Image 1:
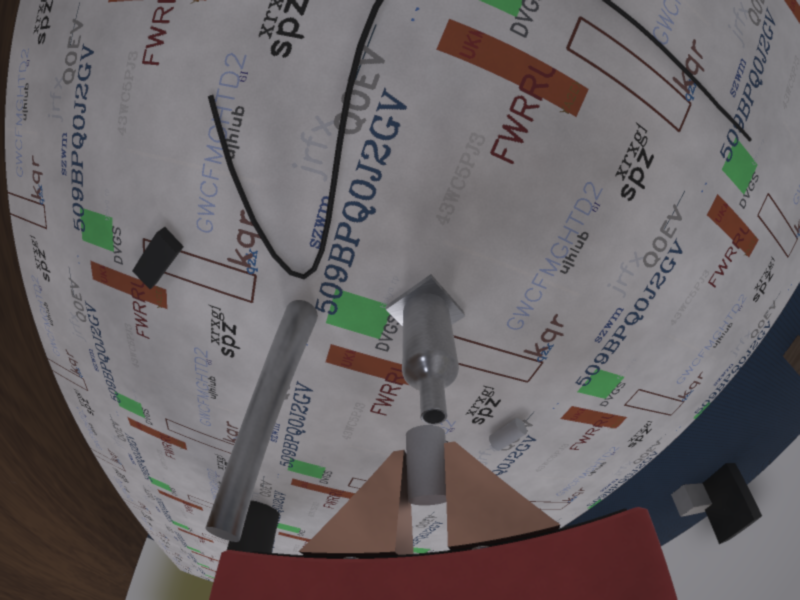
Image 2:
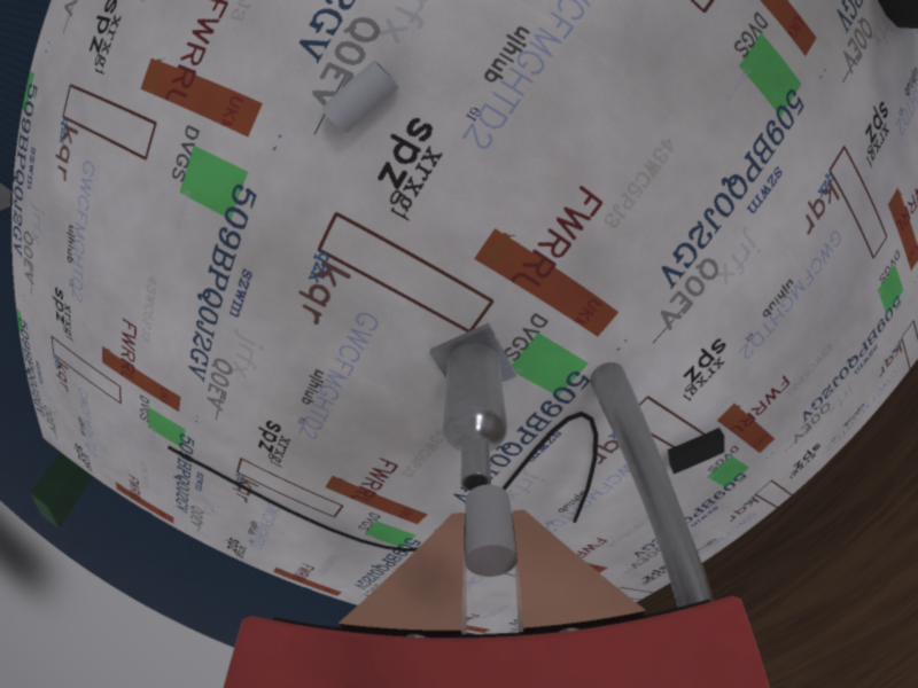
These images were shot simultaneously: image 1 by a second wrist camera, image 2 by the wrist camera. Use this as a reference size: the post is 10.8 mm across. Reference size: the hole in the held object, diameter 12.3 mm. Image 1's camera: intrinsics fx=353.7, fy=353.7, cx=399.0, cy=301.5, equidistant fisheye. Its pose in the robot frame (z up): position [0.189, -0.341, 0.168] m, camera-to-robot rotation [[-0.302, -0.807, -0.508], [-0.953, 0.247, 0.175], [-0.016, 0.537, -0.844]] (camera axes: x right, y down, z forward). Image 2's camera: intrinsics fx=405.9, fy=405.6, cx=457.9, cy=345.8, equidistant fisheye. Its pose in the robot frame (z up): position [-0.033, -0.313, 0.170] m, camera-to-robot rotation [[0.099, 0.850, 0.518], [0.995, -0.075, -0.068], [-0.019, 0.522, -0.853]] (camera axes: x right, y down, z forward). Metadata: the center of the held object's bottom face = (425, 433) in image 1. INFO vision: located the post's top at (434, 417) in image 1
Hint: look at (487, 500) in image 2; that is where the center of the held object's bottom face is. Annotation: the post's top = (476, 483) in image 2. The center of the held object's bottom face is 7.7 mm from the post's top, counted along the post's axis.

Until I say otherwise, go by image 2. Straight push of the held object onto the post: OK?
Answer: No. Swing the held object's tail end 11° away from the viewer, pivoting on its leading end. Shift the held object 3.7 mm to the left. Then slide it straight on.
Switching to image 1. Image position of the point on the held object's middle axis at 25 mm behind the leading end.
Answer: (429, 494)
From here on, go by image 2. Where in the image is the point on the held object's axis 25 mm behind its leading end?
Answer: (490, 556)
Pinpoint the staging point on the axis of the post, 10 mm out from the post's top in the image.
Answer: (476, 505)
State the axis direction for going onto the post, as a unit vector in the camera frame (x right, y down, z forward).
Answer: [0.02, -0.52, 0.85]
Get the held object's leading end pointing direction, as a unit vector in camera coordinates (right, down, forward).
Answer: [0.02, -0.35, 0.94]
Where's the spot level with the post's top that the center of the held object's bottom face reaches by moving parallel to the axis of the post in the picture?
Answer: (486, 483)
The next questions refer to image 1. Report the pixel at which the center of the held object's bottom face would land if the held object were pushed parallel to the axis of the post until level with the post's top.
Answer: (424, 418)
